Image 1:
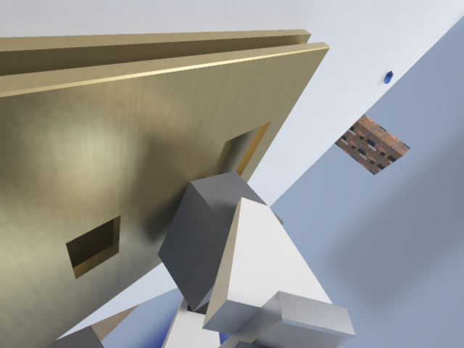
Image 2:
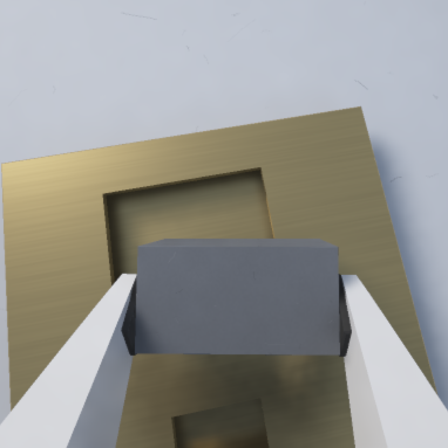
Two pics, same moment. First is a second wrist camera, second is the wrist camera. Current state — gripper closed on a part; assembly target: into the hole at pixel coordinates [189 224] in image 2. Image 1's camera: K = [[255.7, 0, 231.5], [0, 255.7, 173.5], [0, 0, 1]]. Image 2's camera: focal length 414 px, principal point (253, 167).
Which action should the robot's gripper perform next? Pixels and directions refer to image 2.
Swing the part's rear end 3.2° right and 8.2° up in the image, pivoting on its leading end. Turn it 10.4° counterclockwise, as seen from its rear end. Shift the part 19.0 mm left and 18.9 mm up in the image. Then guide it straight in.
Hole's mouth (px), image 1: (229, 172)
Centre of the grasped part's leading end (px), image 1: (194, 214)
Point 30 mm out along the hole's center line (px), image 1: (271, 214)
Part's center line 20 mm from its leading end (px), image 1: (218, 245)
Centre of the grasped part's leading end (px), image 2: (242, 279)
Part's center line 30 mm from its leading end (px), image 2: (237, 297)
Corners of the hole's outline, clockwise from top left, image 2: (102, 193), (261, 166), (278, 255), (111, 286)
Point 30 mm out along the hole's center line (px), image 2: (178, 212)
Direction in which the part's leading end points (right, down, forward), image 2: [0.02, 0.11, 0.99]
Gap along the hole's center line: 3.5 mm
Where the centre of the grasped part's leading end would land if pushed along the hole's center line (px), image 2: (242, 279)
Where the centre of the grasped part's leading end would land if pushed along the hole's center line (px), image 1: (190, 209)
